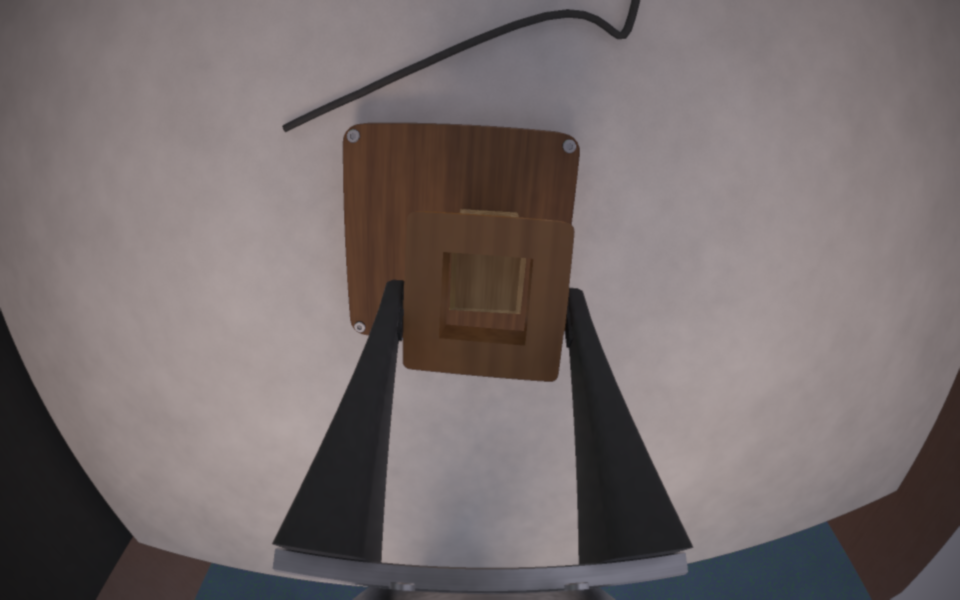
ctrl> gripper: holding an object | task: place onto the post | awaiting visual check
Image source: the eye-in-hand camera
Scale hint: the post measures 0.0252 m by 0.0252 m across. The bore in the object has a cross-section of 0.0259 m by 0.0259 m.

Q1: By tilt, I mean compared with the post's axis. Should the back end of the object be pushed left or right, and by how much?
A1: Right, 3°

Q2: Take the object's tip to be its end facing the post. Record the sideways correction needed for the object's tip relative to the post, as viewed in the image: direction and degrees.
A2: Left, 3°

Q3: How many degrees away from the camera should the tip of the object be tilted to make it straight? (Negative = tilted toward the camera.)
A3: -12°

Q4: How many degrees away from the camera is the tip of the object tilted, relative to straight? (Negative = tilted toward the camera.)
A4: 12°

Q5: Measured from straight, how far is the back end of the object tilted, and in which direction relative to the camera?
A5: 12°, toward the camera
